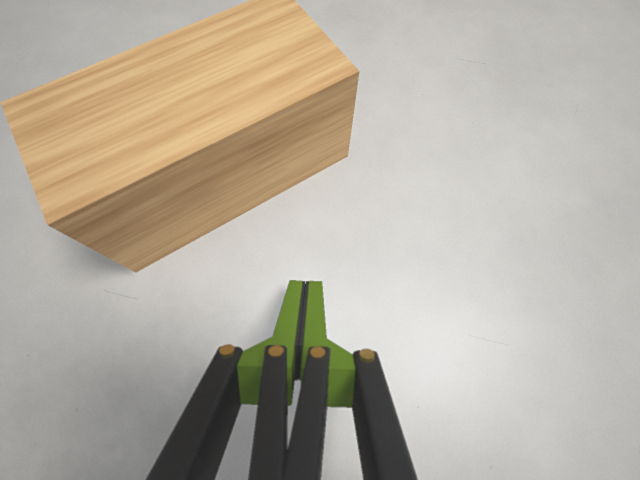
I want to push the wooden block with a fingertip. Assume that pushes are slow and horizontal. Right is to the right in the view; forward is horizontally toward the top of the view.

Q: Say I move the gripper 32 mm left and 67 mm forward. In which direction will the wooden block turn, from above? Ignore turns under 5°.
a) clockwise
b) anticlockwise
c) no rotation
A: b
